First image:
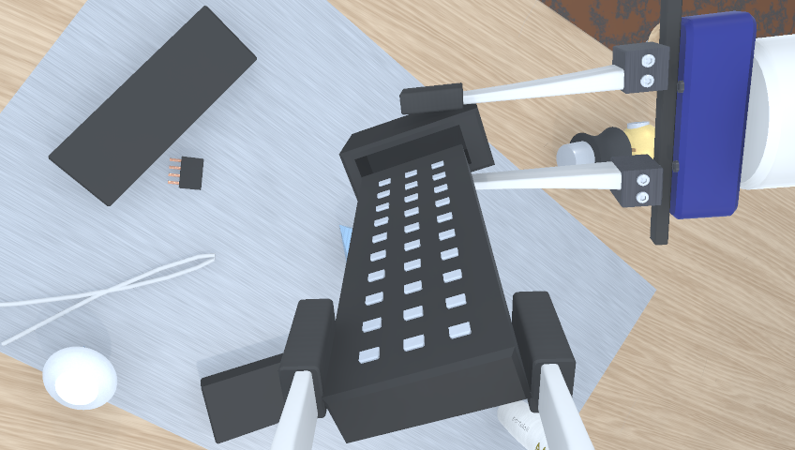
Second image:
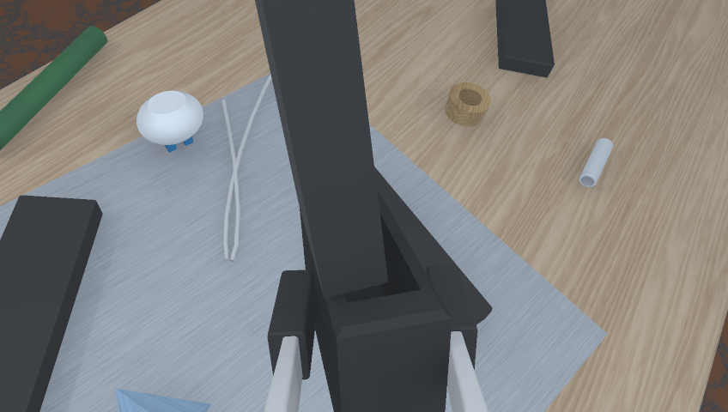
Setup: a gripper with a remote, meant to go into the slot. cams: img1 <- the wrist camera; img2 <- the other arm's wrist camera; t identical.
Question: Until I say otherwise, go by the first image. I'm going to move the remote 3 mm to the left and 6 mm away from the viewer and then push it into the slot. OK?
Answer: Not yet. That move goes the wrong way. Tilt the remote's rear end 3.9 degrees to the left and 4.5 degrees toward the viewer, pivoting on its tip. Shift the remote 3 mm to the left and 6 mm toward the viewer. Then slide it straight in.
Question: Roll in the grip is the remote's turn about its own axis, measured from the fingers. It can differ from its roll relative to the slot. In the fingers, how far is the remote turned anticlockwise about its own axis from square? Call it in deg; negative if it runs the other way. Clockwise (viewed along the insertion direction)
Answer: +16.7
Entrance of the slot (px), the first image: (412, 161)
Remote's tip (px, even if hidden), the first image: (416, 175)
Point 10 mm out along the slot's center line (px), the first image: (411, 167)
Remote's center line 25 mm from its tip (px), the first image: (417, 198)
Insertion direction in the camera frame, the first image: [0.08, -0.37, 0.93]
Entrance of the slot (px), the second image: (360, 241)
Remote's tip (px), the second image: (338, 240)
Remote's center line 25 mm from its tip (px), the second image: (323, 157)
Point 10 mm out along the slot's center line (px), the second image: (359, 209)
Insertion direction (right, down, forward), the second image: [0.03, 0.87, 0.48]
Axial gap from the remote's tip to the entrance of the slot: 1 mm
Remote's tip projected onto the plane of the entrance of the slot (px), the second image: (338, 244)
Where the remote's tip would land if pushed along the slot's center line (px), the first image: (416, 174)
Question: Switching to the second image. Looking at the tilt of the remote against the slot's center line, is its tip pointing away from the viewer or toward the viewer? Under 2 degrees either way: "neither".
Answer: Away
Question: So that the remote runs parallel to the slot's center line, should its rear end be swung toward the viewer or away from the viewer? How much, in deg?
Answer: Away, 2.5 degrees
